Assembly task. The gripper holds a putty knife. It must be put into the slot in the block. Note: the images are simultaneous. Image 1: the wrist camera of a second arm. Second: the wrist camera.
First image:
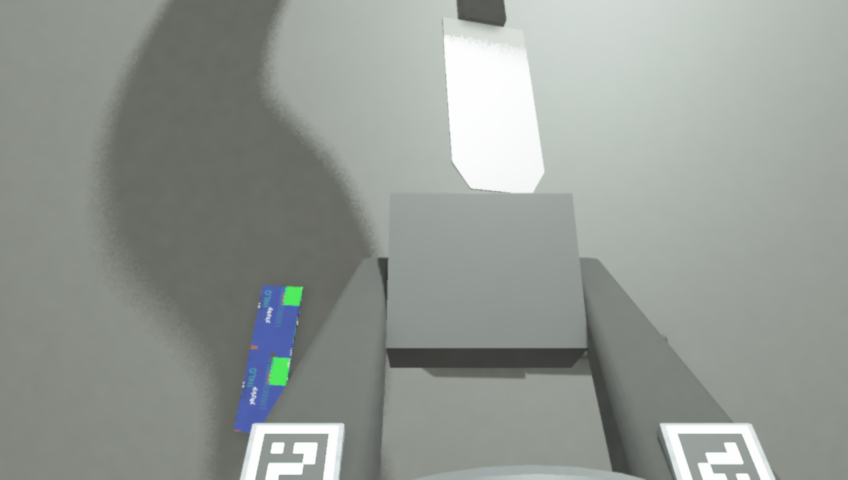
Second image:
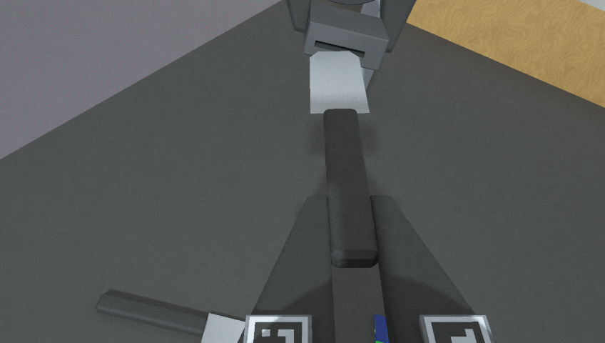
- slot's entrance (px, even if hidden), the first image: [488, 211]
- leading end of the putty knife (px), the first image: [501, 191]
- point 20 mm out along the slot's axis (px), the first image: [485, 148]
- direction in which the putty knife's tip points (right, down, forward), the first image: [0.04, 0.88, -0.48]
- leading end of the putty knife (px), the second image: [333, 51]
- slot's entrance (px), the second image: [339, 49]
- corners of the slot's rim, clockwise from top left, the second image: [315, 40], [365, 51], [363, 58], [314, 46]
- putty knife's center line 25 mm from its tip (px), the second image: [335, 73]
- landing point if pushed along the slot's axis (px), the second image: [333, 47]
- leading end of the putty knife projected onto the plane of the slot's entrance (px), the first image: [502, 211]
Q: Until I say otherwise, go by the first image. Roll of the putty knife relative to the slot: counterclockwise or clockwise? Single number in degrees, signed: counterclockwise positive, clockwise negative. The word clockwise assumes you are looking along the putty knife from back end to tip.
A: +14
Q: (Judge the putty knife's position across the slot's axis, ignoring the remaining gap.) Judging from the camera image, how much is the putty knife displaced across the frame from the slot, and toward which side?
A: 3.8 mm toward the right
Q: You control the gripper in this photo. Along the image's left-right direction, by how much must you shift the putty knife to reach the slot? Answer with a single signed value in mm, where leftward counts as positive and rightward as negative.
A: +3.8 mm
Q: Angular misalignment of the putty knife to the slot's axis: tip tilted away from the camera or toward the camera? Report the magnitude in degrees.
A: 4° toward
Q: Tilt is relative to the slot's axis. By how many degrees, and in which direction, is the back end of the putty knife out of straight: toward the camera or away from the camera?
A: 4°, away from the camera
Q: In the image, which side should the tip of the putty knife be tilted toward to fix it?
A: Left
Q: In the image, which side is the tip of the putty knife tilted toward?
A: Right
